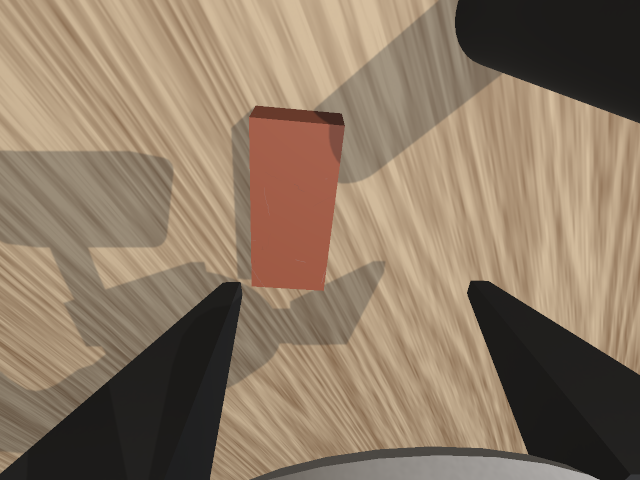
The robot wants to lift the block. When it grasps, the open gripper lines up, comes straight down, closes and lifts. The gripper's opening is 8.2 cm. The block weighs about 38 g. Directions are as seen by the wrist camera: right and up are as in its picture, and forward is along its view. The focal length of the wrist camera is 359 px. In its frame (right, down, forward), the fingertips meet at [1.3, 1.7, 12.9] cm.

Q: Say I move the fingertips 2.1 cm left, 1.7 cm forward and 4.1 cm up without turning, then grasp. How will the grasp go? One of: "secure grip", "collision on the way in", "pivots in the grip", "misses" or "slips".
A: secure grip

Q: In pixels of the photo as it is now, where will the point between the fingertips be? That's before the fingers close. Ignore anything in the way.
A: [299, 181]

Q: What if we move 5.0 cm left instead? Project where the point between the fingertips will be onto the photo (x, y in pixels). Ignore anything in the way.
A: [217, 287]

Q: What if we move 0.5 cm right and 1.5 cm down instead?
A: [368, 328]

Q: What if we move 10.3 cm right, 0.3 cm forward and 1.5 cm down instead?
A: [633, 326]

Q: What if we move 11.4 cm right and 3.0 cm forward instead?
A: [605, 277]

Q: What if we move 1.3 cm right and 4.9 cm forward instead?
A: [370, 274]
